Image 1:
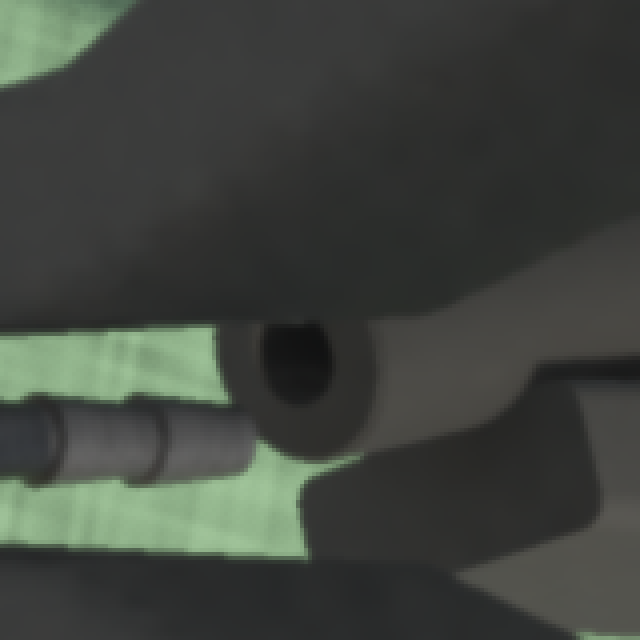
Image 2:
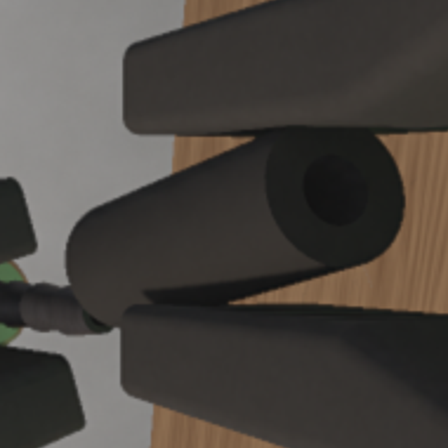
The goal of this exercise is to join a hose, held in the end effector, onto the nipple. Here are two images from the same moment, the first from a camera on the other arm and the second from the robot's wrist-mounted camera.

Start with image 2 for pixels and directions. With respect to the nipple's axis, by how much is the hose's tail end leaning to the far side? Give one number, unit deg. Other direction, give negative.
-1
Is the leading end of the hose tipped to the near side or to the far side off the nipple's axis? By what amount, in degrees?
far side, 1°
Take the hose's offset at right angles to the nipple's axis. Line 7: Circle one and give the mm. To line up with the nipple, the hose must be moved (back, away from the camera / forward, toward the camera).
Back, away from the camera, 0.6 mm
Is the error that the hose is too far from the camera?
No
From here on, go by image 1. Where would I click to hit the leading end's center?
(292, 355)
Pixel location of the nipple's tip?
(231, 440)
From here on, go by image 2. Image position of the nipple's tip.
(101, 313)
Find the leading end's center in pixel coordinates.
(122, 266)
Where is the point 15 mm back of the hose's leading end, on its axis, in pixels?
(231, 227)
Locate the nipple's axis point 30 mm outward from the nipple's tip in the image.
(344, 339)
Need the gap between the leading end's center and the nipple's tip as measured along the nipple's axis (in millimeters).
3.7 mm
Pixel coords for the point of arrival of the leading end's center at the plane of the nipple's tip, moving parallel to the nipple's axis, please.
(97, 264)
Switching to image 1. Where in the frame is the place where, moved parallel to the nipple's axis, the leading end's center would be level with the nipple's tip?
(219, 354)
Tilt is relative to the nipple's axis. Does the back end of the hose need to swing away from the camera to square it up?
No
